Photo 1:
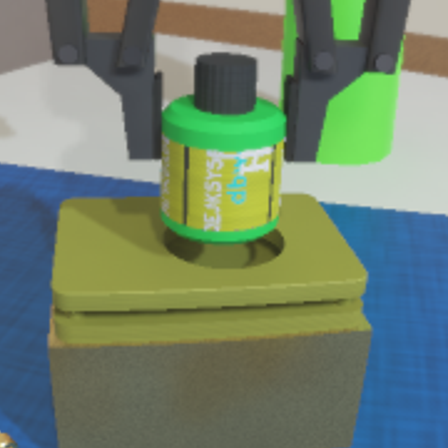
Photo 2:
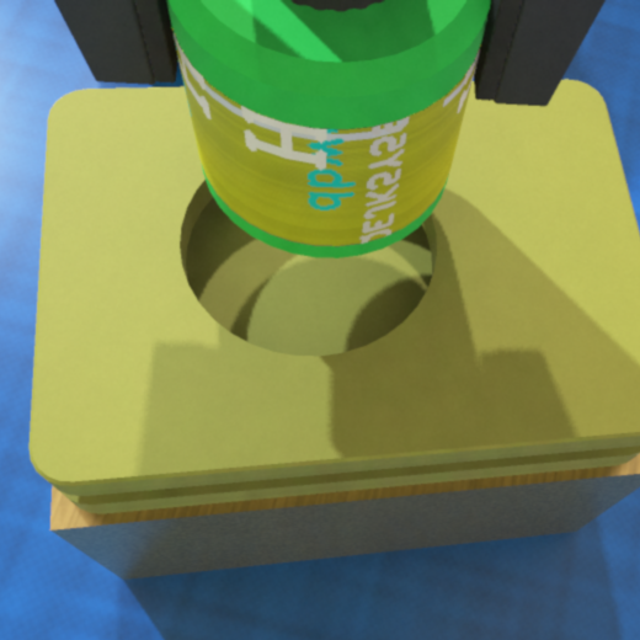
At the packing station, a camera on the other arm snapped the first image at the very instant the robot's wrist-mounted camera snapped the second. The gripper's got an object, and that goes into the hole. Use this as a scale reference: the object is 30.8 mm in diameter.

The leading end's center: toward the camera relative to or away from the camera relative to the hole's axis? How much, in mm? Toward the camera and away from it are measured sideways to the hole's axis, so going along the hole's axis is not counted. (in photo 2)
Away, 6.4 mm
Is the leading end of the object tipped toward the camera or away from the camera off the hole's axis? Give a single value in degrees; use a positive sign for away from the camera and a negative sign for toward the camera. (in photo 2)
0.0
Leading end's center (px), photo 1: [219, 221]
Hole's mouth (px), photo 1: [223, 239]
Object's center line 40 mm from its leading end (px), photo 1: [225, 72]
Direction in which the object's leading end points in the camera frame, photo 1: [-0.04, 0.95, 0.30]
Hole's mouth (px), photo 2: [310, 239]
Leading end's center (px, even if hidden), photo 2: [327, 160]
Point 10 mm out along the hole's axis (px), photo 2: [310, 195]
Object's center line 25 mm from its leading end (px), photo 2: [330, 3]
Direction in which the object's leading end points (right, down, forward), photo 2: [-0.11, 0.39, 0.91]
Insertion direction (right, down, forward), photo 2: [-0.11, 0.39, 0.91]
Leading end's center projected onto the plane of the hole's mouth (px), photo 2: [326, 199]
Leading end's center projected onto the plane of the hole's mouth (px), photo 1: [217, 250]
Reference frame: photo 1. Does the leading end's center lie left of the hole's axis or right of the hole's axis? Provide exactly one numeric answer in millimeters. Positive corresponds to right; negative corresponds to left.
-1.4
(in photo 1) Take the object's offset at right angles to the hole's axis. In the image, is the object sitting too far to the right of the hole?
No
